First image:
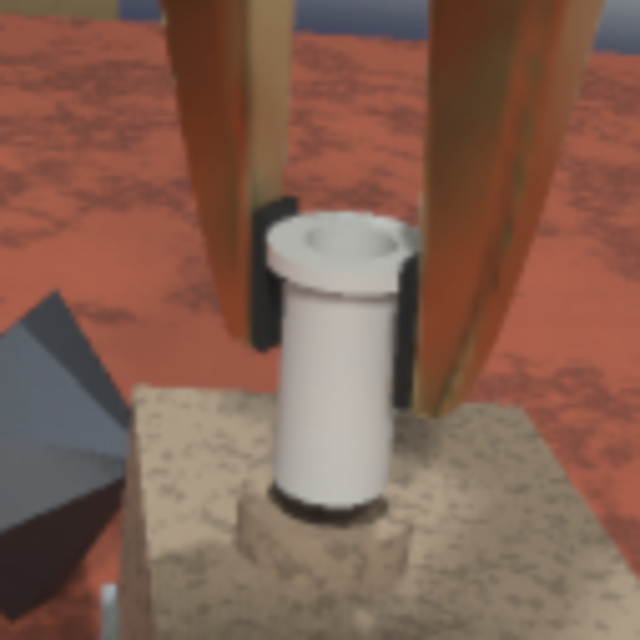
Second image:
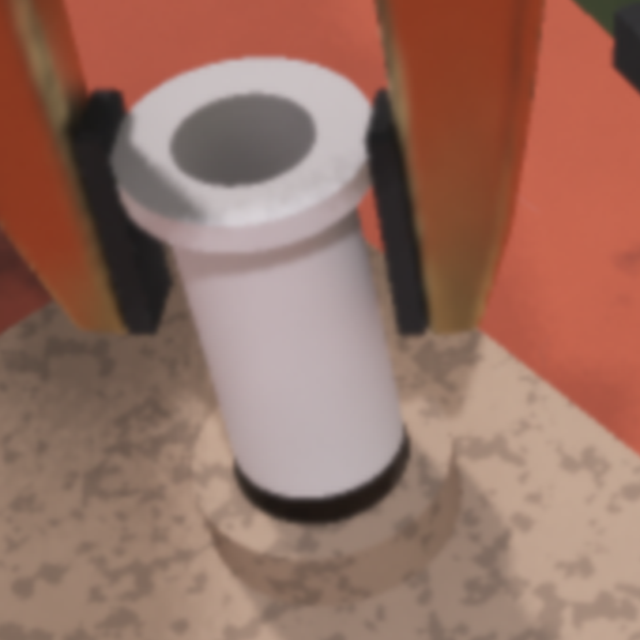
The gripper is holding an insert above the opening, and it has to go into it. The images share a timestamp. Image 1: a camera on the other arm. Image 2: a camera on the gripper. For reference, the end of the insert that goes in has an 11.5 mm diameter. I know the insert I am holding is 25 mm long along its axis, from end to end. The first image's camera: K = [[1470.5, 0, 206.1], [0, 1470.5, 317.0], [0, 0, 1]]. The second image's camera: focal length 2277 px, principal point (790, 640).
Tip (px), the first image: (329, 475)
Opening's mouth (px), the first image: (327, 498)
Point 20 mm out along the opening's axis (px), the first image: (352, 313)
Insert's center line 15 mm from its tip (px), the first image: (341, 340)
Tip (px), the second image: (318, 434)
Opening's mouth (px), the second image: (322, 454)
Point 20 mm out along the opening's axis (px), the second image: (263, 251)
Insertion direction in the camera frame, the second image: [0.01, 0.56, 0.83]
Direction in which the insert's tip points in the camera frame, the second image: [0.01, 0.62, 0.78]
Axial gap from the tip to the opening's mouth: 2.4 mm
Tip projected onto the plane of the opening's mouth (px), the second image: (324, 456)
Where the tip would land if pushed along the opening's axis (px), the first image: (326, 496)
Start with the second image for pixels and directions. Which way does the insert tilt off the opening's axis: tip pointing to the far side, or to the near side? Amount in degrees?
5 deg to the near side
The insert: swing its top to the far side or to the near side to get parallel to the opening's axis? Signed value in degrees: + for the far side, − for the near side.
-5
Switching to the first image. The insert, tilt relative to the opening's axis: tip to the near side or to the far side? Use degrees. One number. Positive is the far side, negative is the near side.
4
